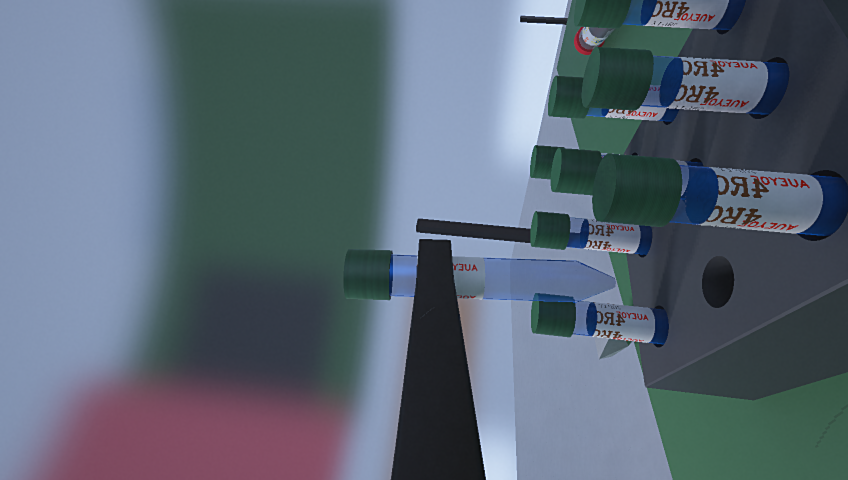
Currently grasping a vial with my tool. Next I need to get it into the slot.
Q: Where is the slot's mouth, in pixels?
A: [717, 281]

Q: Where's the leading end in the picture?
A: [613, 282]

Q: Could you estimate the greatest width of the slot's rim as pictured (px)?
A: 52 px

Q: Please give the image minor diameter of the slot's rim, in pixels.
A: 32 px

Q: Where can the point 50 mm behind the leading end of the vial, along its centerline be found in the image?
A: [465, 277]

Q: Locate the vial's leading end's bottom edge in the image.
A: [613, 287]

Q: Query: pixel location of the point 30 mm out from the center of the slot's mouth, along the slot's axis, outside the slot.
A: [621, 272]

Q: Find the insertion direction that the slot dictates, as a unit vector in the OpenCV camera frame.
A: [0.99, 0.10, -0.08]

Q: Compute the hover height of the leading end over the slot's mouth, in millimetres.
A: 31 mm

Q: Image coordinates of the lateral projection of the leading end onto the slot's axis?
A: [618, 272]

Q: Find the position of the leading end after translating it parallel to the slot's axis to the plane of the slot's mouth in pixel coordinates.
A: [709, 292]

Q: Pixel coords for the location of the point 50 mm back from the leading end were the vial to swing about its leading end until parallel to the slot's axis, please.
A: [465, 267]

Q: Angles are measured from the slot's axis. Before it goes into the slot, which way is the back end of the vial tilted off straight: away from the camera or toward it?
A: The back end is tilted 4.3° toward the camera.

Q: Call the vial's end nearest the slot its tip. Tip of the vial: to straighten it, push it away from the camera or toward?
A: Toward

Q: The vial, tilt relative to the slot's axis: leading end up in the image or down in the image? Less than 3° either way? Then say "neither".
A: up

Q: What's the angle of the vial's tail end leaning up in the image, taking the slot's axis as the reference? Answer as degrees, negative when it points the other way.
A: -3.8

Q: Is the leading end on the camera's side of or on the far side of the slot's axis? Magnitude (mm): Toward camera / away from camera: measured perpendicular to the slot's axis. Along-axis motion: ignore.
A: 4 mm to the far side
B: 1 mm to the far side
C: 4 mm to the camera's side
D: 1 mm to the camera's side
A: A

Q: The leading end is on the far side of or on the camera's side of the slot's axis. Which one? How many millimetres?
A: far side, 4 mm
